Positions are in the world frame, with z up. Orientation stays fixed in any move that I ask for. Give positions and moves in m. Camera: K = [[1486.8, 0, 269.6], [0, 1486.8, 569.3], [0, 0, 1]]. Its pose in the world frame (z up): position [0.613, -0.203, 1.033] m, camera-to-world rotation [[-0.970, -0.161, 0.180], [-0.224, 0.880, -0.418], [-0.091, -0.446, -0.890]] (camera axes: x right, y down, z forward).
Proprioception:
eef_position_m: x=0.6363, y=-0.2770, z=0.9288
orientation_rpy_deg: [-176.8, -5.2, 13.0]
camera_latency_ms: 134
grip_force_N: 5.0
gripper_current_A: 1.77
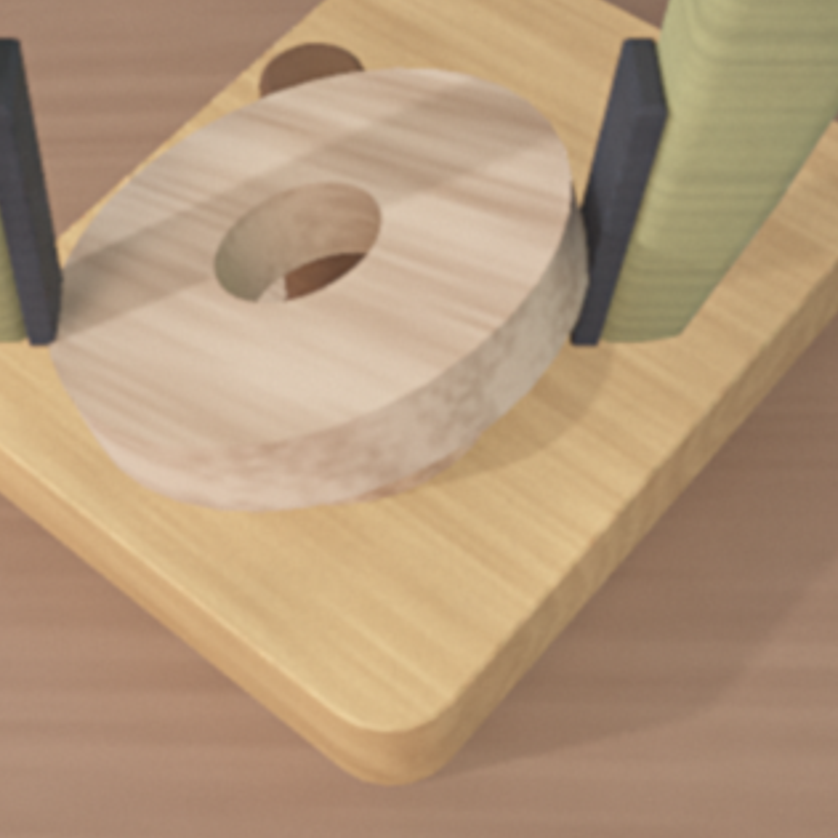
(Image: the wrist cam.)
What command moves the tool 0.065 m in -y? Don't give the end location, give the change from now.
x=0.0000, y=-0.0650, z=0.0000
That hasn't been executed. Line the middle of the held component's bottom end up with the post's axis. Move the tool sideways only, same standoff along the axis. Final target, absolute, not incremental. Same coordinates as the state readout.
x=0.6457, y=-0.3116, z=0.9288
